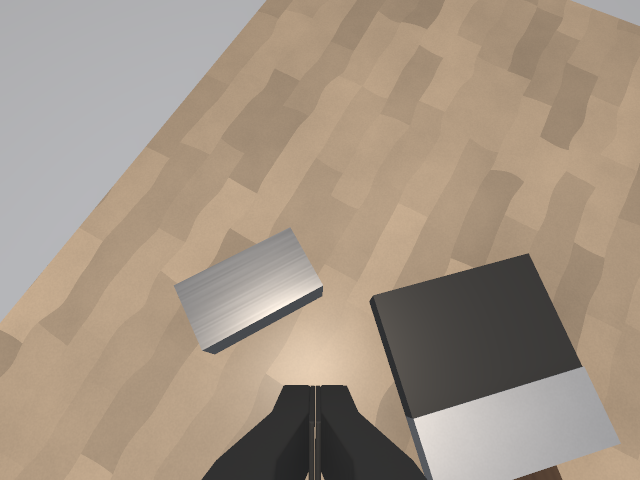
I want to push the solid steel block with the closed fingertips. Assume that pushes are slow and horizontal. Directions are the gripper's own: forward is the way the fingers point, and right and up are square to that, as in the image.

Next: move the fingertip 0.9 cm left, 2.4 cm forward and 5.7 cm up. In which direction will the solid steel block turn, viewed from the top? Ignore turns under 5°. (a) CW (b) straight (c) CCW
c
